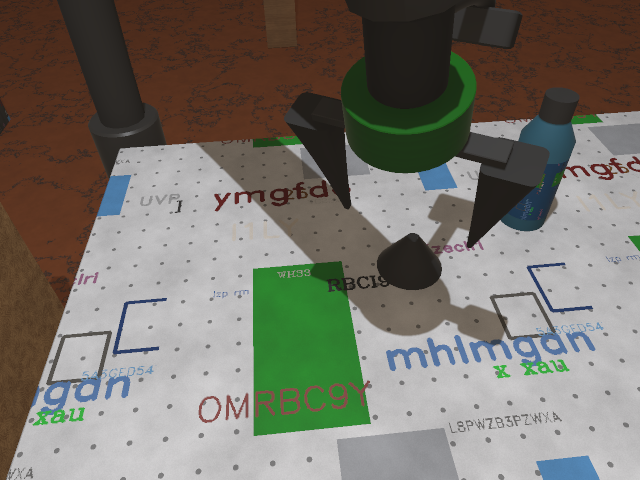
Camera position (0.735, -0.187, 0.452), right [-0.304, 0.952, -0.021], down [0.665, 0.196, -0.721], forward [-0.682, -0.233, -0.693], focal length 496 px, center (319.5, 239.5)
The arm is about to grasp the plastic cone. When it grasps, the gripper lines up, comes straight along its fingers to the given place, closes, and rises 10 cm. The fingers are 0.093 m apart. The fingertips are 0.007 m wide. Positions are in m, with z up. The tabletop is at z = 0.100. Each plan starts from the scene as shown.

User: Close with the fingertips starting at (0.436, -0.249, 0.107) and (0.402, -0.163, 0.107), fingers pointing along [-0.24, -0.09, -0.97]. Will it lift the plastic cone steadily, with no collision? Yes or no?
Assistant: No

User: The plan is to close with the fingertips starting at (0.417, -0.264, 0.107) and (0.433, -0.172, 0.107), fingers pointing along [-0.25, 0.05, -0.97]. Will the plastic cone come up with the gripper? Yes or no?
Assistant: No
